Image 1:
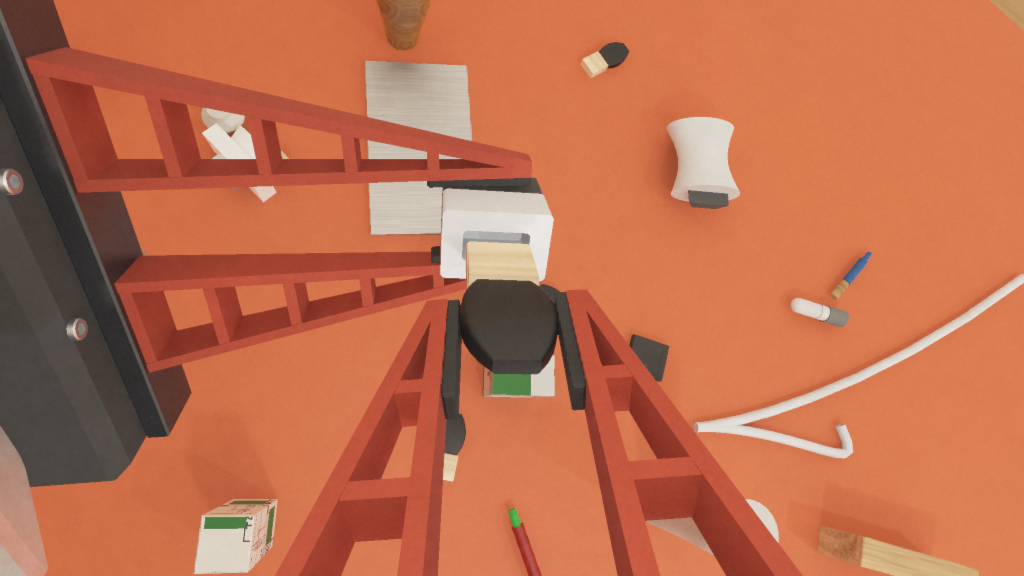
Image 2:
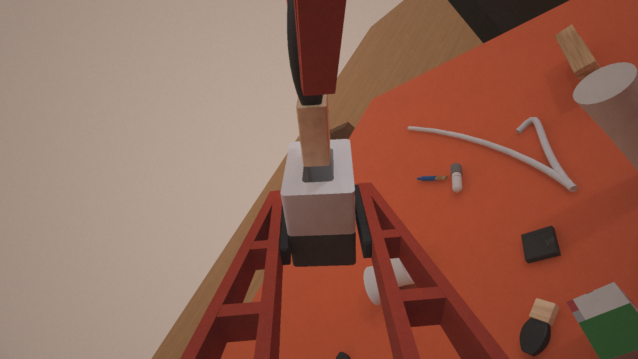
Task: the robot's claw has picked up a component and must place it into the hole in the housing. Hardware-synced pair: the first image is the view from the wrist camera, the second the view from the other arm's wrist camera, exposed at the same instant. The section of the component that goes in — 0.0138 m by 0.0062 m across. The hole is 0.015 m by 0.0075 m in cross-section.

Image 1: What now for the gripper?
It's lined up and straight, so slide it straight in.
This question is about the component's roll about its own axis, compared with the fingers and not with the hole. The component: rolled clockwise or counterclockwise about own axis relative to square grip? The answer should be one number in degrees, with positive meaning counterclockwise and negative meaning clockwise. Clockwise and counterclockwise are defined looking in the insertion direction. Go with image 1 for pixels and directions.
-9
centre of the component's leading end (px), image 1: (497, 254)
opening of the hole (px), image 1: (496, 247)
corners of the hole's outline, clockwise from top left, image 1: (463, 230), (530, 233), (527, 263), (461, 260)
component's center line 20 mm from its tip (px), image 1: (506, 304)
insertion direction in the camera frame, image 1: [-0.10, -0.52, 0.85]
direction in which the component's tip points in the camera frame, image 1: [-0.10, -0.52, 0.85]
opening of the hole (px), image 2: (318, 164)
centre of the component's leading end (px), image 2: (317, 151)
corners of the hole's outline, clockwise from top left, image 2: (305, 149), (333, 148), (333, 181), (301, 182)
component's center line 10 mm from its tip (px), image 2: (314, 113)
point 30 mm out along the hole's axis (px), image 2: (307, 38)
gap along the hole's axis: 3.7 mm
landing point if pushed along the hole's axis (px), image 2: (318, 164)
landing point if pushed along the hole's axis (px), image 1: (496, 247)
